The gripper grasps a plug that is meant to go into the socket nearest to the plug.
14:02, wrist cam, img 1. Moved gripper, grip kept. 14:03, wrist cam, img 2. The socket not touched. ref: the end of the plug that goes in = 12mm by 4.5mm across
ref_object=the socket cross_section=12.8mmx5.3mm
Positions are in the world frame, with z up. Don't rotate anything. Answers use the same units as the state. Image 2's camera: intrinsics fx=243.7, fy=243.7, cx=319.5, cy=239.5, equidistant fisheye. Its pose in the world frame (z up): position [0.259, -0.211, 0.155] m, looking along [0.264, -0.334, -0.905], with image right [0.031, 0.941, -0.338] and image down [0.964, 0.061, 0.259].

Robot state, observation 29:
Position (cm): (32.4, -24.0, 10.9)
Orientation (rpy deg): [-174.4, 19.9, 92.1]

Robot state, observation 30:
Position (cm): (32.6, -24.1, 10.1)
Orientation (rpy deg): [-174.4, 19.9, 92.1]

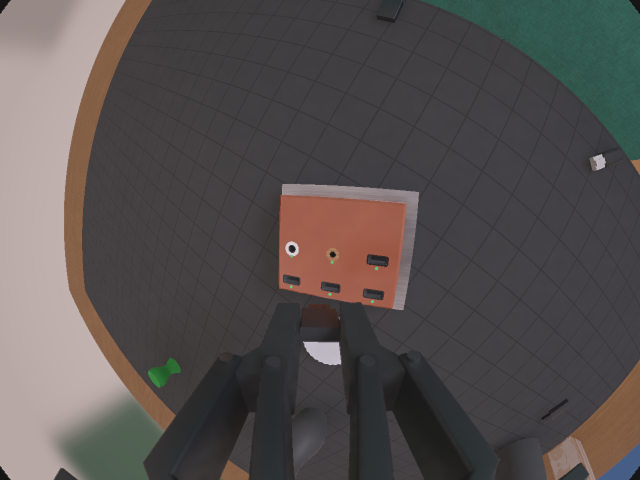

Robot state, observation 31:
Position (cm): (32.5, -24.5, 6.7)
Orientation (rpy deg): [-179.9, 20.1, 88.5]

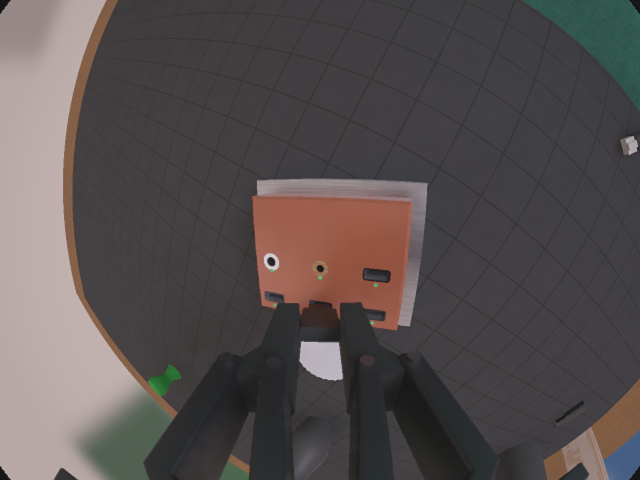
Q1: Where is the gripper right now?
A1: (32.5, -24.5, 6.7)
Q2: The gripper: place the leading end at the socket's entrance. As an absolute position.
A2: (32.6, -24.5, 6.4)
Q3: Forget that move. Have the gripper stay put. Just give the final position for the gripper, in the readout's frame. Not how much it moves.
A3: (32.5, -24.5, 6.7)
